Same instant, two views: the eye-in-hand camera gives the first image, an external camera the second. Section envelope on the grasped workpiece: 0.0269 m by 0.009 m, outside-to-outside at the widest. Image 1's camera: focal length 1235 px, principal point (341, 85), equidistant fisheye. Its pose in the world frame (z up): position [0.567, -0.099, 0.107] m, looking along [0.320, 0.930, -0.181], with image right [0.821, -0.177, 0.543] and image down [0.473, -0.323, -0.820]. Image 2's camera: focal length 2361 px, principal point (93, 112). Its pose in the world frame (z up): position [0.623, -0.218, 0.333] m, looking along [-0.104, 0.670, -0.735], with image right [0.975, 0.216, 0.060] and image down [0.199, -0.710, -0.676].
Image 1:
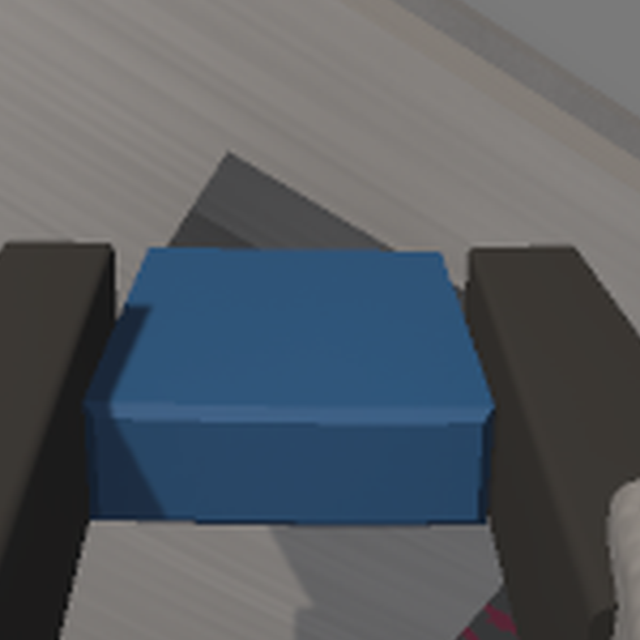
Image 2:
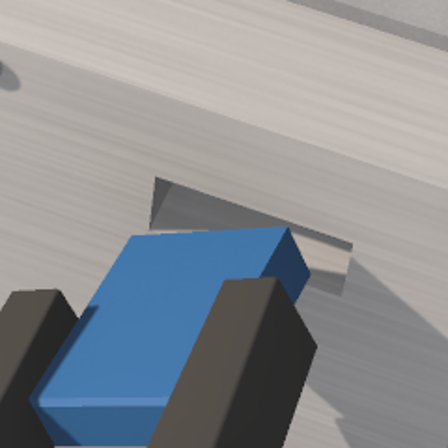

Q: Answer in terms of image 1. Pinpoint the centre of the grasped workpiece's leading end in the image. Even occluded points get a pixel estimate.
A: (294, 293)

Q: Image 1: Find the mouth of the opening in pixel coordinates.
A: (329, 283)

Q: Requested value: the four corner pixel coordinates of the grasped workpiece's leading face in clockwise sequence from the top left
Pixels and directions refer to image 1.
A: (158, 252), (430, 256), (427, 330), (160, 327)

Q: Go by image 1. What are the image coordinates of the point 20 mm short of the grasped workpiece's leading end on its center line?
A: (291, 376)

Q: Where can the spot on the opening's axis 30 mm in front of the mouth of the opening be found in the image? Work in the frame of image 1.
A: (343, 442)

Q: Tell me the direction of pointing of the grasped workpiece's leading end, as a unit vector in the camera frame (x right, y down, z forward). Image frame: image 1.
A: [-0.02, -0.17, 0.99]

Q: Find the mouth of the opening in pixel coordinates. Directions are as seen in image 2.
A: (248, 236)

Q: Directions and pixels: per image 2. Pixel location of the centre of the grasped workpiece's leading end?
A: (221, 251)

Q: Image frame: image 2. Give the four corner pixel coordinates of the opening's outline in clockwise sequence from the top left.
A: (155, 176), (353, 243), (341, 297), (148, 230)

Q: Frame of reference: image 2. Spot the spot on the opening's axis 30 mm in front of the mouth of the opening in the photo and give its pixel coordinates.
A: (176, 390)

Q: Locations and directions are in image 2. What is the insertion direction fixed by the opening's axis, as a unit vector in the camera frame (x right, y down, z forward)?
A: [0.37, -0.67, 0.64]

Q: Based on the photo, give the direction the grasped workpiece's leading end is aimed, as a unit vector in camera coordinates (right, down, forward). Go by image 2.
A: [0.42, -0.61, 0.67]

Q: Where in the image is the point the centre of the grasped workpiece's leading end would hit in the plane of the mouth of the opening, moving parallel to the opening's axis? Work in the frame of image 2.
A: (228, 237)

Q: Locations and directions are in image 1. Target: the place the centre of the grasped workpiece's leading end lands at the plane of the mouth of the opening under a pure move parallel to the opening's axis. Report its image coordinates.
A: (294, 281)

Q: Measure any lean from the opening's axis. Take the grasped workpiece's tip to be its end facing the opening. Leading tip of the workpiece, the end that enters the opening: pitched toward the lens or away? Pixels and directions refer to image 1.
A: Away

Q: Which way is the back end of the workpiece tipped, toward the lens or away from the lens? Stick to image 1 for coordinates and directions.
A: Toward the lens

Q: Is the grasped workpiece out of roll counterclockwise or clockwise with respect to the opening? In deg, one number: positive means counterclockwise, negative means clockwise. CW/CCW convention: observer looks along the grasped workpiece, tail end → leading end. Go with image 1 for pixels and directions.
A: 31.7

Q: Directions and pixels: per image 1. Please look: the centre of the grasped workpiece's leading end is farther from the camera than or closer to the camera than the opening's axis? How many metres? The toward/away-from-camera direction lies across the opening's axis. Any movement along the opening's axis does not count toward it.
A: 0.0004 m closer

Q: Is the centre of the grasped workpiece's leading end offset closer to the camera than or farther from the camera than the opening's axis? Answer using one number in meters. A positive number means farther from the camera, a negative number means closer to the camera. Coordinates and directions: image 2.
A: 0.0022
